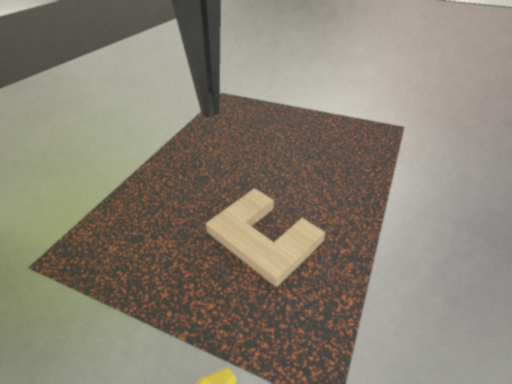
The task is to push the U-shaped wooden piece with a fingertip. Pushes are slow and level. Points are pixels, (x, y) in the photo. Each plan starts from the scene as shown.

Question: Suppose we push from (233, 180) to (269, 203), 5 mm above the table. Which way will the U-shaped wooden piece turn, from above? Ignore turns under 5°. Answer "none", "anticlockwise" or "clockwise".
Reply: clockwise

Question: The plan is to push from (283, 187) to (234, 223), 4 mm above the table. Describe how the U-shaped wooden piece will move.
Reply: It slides, and turns counterclockwise by about 40° (seen from above).

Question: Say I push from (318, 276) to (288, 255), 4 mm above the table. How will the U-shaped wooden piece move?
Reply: It slides along with almost no turn.

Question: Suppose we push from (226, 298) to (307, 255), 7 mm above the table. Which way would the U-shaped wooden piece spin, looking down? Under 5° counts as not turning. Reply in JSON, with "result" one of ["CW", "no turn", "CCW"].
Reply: {"result": "CCW"}

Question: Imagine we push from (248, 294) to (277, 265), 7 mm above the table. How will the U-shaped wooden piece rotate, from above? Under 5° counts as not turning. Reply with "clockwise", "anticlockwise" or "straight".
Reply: anticlockwise

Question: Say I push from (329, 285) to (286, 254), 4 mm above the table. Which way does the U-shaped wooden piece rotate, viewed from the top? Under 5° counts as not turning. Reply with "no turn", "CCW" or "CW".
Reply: no turn
